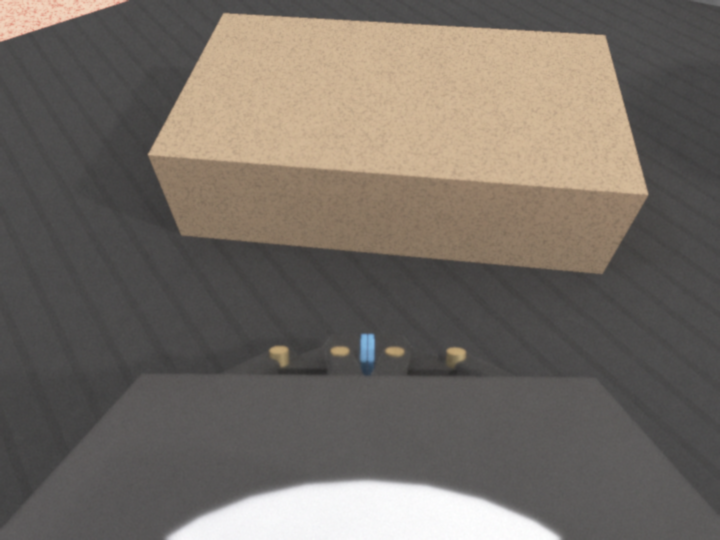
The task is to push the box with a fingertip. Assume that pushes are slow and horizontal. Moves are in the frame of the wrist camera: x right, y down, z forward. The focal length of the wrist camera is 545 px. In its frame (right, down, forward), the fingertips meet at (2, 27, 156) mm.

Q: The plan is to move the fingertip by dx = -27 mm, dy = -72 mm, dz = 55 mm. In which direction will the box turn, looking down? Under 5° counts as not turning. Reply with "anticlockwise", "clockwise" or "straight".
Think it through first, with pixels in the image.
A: The push goes from (367, 365) to (294, 154).
In the image, it goes mostly up.
The center of mass is at (397, 133). Projected to the push's height, it's at (397, 141).
The push's line passes left of the center of mass.
Pushing up, left of the center of mass, turns it clockwise.
Answer: clockwise

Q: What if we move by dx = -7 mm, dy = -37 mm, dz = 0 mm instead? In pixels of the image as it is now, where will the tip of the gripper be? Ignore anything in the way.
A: (342, 235)

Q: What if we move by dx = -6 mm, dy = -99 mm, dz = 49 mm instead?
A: (349, 81)

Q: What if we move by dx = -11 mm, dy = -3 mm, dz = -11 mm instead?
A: (325, 362)

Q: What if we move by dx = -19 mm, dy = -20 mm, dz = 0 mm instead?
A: (300, 294)

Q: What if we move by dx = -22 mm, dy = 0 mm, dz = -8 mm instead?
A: (287, 371)

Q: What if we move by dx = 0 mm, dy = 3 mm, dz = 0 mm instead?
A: (367, 374)
